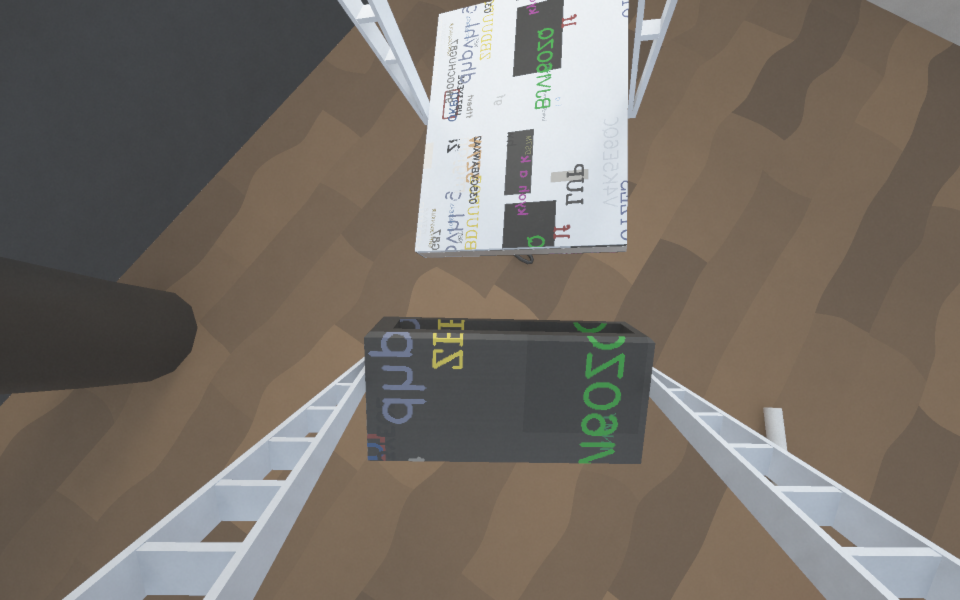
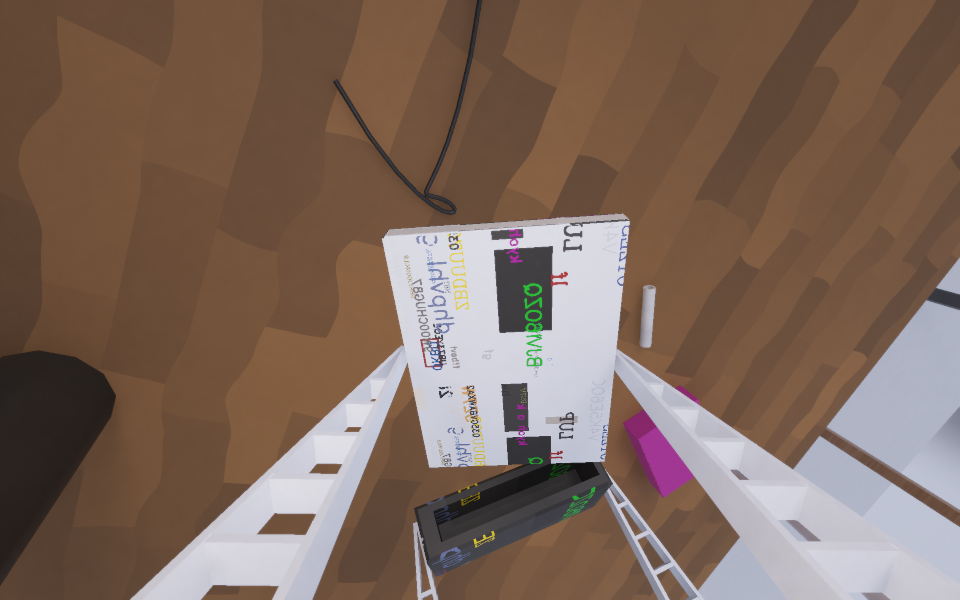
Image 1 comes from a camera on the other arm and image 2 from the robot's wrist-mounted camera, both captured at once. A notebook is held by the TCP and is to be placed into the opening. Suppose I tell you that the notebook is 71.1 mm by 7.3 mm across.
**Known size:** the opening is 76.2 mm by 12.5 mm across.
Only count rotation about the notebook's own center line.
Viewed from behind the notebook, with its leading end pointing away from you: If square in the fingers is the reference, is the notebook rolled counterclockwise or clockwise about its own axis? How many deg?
Clockwise, 1°
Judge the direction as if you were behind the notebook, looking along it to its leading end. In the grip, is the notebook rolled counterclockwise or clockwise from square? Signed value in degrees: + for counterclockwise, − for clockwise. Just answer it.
-1
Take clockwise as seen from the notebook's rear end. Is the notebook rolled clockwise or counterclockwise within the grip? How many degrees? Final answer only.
Clockwise, 1°
